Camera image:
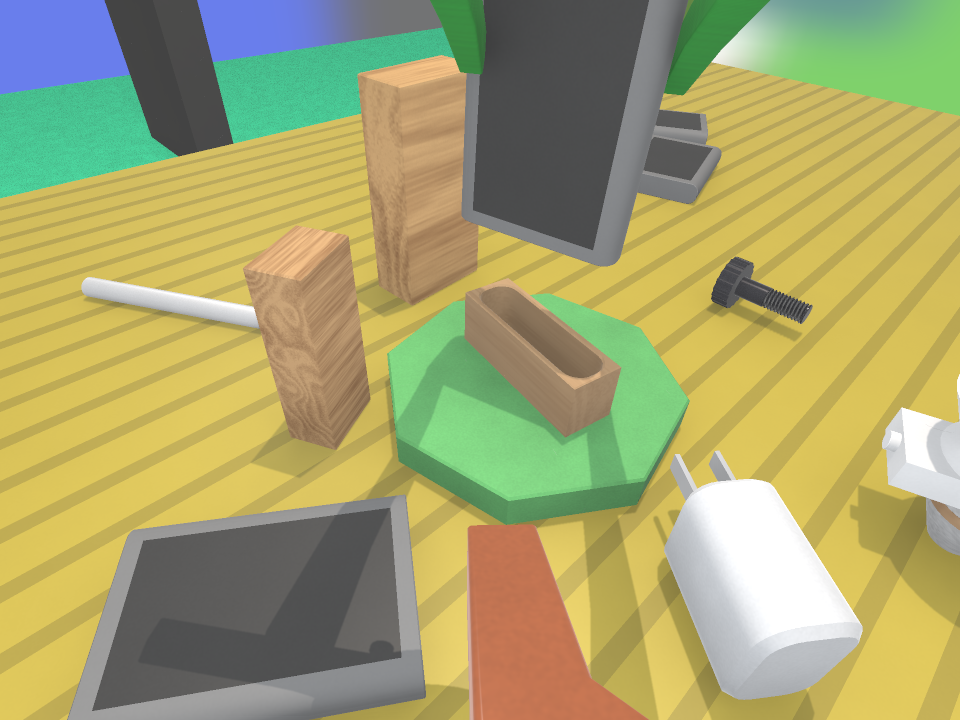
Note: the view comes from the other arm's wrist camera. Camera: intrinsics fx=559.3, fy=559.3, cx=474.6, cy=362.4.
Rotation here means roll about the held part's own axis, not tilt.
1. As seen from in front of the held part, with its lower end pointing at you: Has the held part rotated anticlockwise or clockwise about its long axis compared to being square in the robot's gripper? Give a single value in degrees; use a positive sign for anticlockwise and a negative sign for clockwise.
22
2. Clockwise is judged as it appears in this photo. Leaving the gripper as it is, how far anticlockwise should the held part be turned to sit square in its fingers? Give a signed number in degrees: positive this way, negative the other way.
22
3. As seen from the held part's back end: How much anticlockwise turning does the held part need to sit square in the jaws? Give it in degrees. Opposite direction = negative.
22
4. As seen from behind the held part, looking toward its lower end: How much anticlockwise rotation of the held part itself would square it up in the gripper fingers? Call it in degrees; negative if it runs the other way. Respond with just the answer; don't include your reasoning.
22
